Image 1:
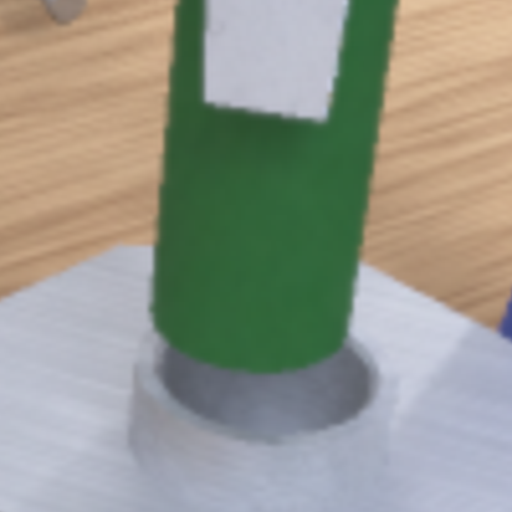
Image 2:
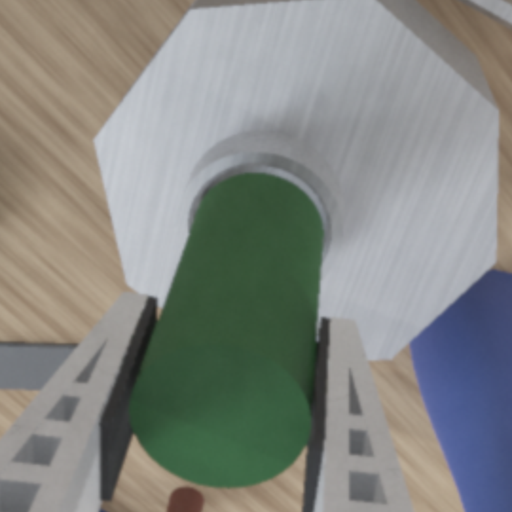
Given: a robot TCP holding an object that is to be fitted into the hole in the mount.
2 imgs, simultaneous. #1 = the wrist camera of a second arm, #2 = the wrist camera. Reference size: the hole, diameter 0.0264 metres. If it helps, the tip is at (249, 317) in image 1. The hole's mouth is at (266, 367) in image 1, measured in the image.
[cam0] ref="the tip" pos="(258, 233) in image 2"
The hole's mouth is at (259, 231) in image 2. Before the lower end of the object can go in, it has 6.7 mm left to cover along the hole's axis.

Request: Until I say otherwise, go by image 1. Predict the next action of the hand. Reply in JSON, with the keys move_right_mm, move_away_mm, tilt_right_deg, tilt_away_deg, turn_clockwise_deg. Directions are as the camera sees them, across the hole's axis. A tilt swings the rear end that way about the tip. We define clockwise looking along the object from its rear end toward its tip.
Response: {"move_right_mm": 2.8, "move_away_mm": -0.4, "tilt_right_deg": 0, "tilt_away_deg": 0, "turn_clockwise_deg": 0}
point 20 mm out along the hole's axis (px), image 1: (284, 226)
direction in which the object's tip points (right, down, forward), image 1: [-0.07, 0.80, 0.60]
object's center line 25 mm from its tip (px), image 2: (244, 301)
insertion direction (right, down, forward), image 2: [0.03, -0.53, 0.85]
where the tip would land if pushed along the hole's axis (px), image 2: (262, 217)
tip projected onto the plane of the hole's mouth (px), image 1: (244, 363)

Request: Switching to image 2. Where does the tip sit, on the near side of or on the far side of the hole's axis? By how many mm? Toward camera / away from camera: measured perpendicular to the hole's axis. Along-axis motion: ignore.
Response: 2.9 mm to the near side

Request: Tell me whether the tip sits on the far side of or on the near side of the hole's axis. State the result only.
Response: near side
